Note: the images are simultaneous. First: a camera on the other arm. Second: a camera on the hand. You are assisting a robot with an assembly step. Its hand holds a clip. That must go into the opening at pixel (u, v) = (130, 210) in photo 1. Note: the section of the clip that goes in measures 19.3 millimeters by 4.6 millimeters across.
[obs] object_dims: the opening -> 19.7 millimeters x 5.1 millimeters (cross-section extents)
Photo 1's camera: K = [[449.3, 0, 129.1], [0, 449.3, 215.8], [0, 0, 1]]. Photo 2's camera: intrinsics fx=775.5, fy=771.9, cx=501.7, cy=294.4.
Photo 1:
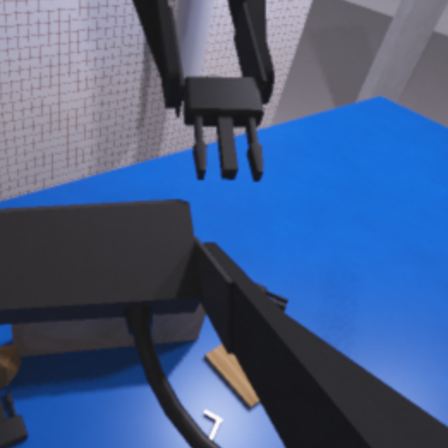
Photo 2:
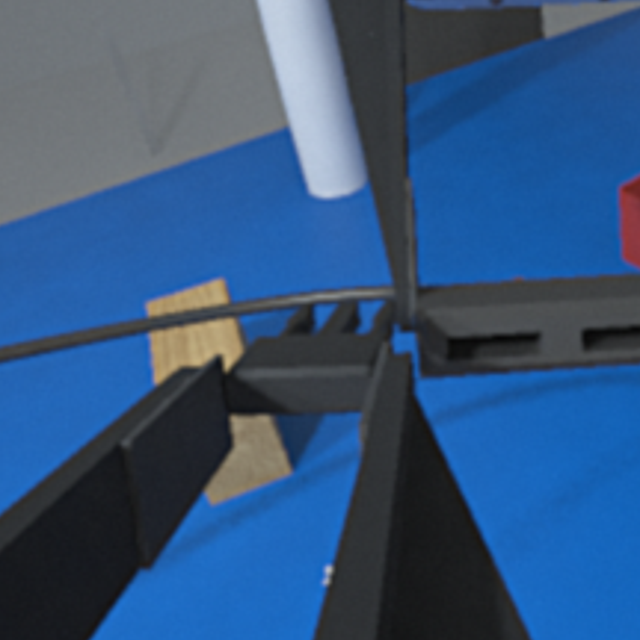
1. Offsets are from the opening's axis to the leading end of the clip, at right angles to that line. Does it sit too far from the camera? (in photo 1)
No.
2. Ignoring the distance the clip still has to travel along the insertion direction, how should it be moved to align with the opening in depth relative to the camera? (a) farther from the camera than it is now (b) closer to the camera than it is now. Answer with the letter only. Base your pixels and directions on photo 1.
a
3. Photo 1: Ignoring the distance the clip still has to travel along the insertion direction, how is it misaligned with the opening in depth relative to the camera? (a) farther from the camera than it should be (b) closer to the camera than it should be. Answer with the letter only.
b
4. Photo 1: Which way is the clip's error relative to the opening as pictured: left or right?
Right
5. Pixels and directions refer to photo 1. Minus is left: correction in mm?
-28.5 mm
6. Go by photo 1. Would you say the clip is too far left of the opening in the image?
No
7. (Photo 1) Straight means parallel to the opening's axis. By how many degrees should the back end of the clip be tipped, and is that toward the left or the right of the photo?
4°, toward the left.
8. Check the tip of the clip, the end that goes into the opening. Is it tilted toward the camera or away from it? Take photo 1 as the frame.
Toward the camera
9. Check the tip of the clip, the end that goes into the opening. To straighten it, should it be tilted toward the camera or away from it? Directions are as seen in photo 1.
Away from it
